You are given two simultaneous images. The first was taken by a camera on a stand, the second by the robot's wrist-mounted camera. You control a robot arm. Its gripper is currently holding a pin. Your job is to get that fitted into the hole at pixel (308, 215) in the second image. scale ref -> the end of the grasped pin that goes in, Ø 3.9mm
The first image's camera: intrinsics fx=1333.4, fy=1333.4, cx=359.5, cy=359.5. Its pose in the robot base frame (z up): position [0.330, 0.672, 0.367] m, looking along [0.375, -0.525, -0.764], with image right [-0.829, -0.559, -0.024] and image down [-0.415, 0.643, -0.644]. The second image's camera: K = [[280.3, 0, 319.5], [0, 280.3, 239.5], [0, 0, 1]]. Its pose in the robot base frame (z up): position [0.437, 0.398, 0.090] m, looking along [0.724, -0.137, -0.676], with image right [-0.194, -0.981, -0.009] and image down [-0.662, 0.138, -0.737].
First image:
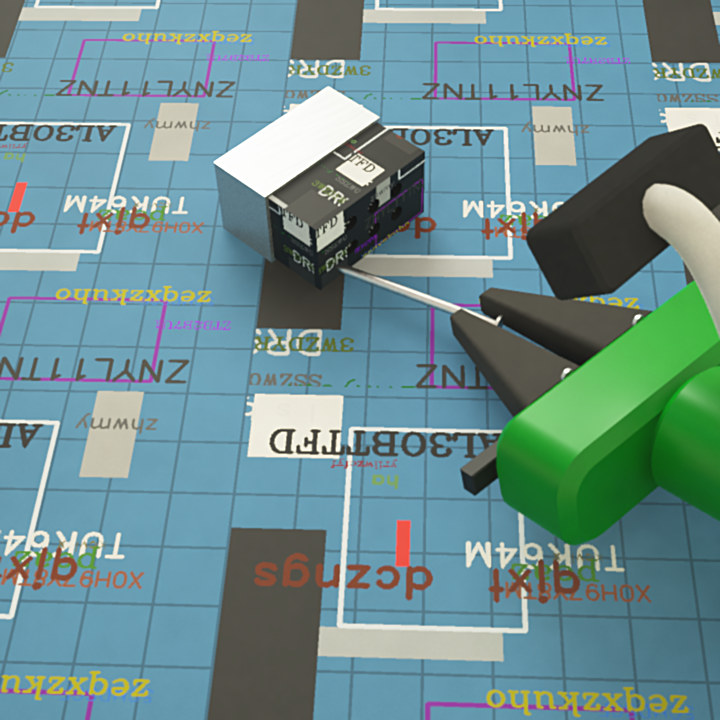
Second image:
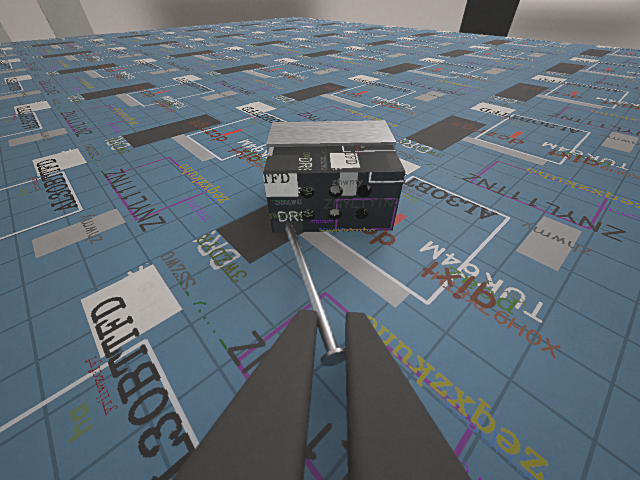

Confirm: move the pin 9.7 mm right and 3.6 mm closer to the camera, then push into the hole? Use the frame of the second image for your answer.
Not yet. Swing the pin's tail end 16° left, pivoting on its leading end. Then make that move, and slide it straight in.
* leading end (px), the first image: [334, 265]
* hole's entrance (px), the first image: [352, 246]
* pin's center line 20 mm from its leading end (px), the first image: [381, 283]
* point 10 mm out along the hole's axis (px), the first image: [371, 259]
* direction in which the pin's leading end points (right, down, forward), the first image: [-0.88, -0.35, 0.32]
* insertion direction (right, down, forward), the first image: [-0.72, -0.52, 0.46]
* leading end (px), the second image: [286, 220]
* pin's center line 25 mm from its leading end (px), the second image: [299, 257]
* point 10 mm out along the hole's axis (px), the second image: [308, 229]
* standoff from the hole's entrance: 0.2 mm
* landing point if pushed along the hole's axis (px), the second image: [286, 219]
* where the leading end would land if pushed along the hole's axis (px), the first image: [333, 265]
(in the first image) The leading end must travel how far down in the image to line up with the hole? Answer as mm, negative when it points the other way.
-9.7
